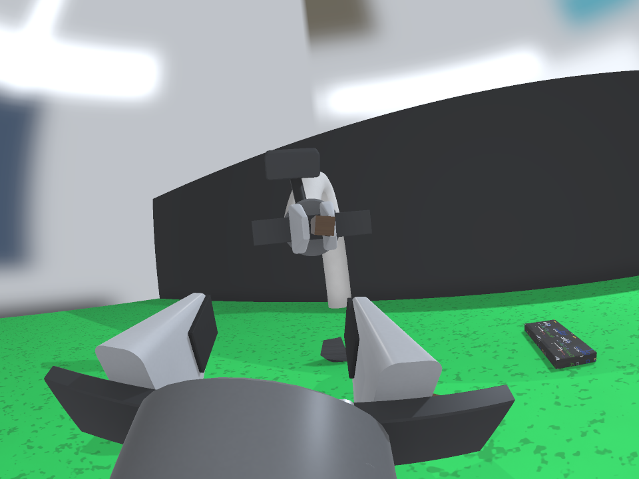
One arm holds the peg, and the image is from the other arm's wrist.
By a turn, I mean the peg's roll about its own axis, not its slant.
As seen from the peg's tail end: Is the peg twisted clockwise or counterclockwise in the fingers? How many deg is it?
Counterclockwise, 10°

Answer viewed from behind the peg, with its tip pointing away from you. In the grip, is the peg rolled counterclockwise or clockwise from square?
Counterclockwise

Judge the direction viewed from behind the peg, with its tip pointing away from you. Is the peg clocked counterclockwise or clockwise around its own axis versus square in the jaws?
Counterclockwise

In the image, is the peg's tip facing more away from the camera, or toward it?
Toward
